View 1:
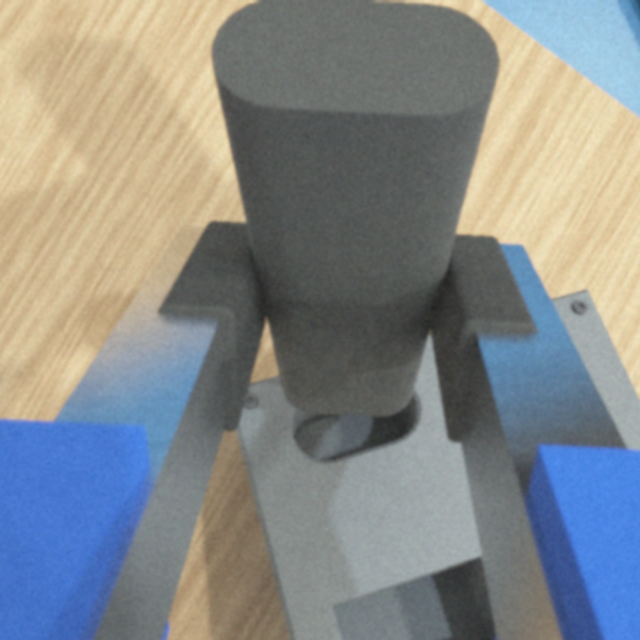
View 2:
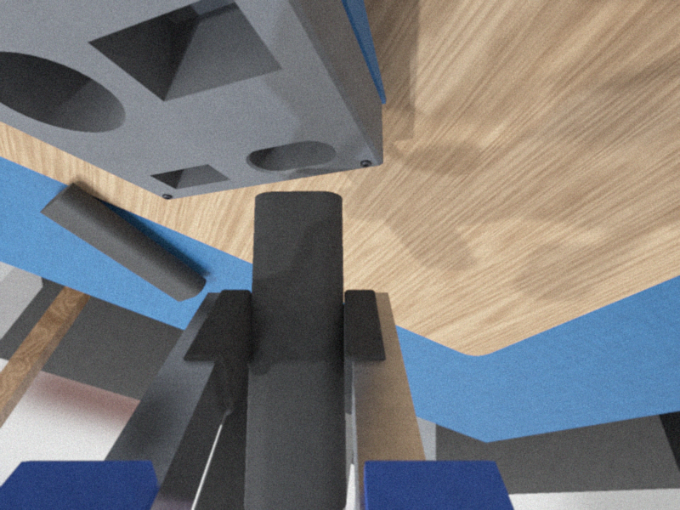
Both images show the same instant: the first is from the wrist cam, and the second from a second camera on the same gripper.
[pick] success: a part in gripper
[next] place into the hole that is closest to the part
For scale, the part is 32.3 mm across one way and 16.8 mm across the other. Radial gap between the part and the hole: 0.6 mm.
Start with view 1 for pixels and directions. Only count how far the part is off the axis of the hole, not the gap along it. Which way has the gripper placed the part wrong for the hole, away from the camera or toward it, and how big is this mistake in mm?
Away from the camera, 4.5 mm.
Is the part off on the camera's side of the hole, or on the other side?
the other side
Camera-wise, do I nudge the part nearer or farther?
nearer
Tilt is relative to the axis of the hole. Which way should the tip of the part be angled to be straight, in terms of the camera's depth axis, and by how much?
Away from the camera, 2°
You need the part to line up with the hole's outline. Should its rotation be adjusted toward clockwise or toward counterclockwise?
It should be adjusted toward counterclockwise.
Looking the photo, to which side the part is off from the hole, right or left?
Left
